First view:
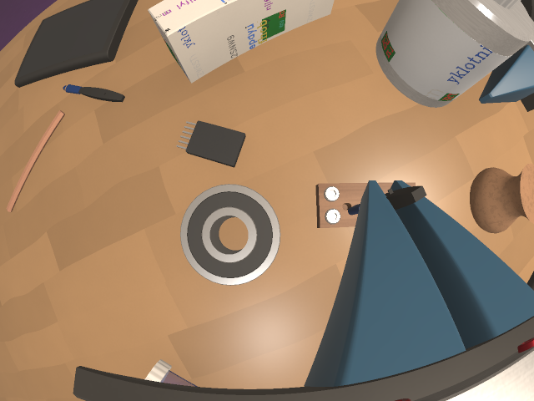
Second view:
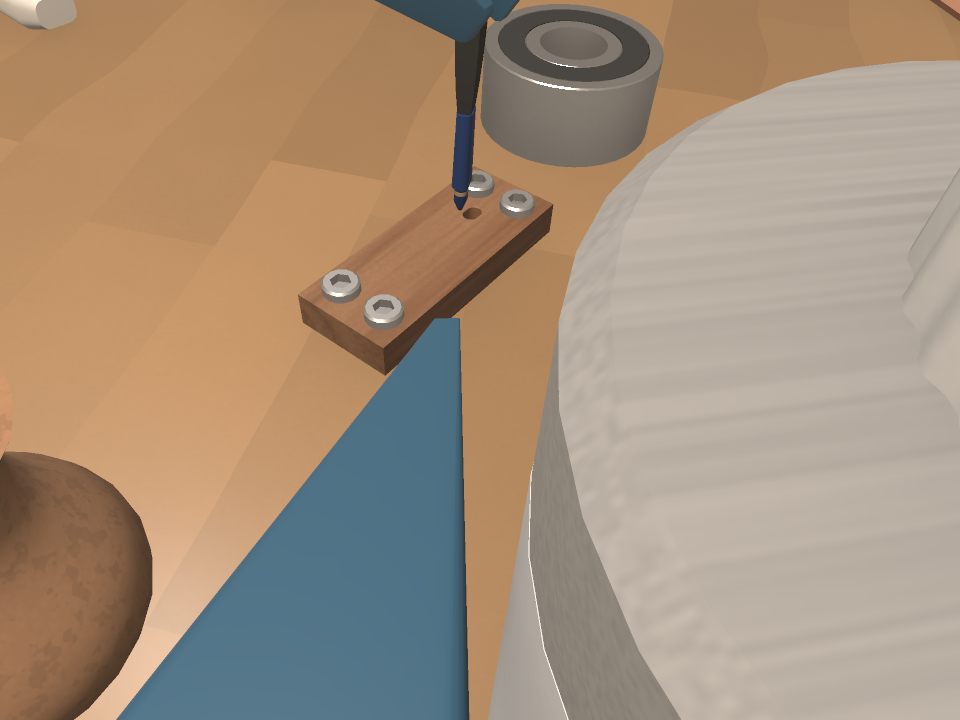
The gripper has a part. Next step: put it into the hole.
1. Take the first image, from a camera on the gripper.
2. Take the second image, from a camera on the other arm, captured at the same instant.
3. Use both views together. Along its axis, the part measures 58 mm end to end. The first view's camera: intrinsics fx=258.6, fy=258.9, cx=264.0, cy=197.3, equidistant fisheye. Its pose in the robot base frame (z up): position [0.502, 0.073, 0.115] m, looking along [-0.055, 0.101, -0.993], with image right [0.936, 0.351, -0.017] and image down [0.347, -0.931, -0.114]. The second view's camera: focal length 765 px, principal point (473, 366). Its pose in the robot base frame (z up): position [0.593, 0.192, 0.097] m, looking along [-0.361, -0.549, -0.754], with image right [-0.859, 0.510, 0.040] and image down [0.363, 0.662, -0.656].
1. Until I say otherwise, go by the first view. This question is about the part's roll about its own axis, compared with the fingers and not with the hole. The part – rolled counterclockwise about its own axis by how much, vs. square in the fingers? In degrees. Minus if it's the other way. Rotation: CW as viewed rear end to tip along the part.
24.5
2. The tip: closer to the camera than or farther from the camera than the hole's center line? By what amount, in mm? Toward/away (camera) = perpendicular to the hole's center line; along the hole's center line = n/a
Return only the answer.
Farther, 1 mm
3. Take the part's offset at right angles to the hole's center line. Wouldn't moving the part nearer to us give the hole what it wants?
Yes
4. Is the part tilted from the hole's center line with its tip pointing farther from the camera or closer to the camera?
Farther
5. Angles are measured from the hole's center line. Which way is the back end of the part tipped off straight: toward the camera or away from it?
The back end is tipped toward the camera.
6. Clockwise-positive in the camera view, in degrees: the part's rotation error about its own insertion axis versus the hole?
-24.5°
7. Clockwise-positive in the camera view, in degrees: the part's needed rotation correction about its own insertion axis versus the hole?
24.5°
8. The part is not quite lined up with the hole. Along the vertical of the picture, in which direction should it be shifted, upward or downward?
Upward
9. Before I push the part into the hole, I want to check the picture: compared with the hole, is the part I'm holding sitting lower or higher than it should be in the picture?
lower
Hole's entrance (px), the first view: (347, 206)
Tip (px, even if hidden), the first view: (350, 210)
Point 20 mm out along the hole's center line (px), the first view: (363, 201)
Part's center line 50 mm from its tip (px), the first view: (402, 198)
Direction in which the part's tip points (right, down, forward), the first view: [0.06, 0.11, 0.99]
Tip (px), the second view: (460, 208)
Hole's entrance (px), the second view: (472, 212)
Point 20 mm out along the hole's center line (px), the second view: (476, 117)
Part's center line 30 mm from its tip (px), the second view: (470, 51)
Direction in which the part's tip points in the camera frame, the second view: [-0.06, 0.68, 0.73]
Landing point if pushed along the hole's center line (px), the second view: (460, 211)
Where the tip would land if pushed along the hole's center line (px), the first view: (349, 210)
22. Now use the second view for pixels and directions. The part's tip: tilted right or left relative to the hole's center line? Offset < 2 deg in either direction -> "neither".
neither
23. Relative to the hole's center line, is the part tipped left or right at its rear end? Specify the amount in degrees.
Right, 1.4 deg
